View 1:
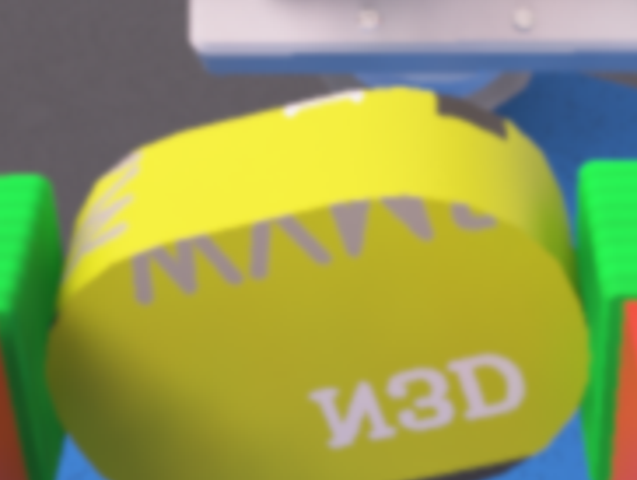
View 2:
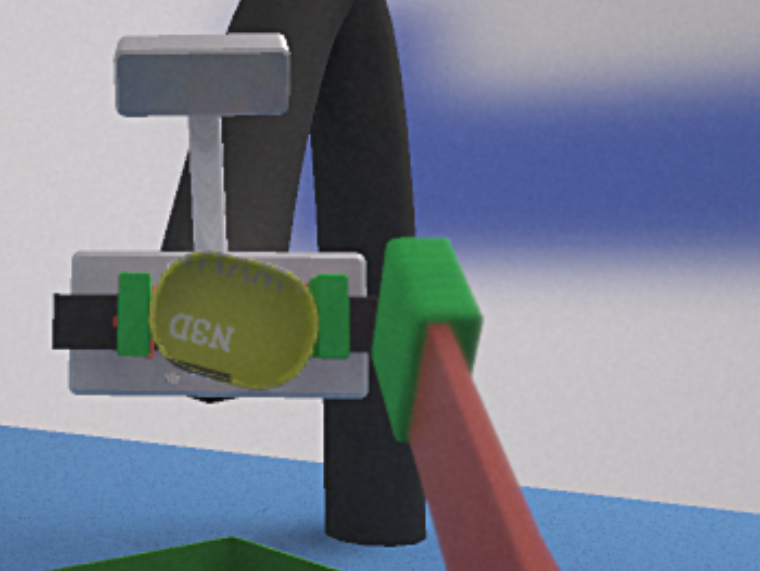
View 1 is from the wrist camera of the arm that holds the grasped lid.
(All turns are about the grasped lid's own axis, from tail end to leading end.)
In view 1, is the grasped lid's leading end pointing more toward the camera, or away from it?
Away
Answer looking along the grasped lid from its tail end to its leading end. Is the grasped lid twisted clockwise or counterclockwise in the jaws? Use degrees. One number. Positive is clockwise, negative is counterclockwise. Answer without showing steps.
-14.5
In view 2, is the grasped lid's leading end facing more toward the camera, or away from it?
Toward
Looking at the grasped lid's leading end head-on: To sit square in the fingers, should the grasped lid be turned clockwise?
No
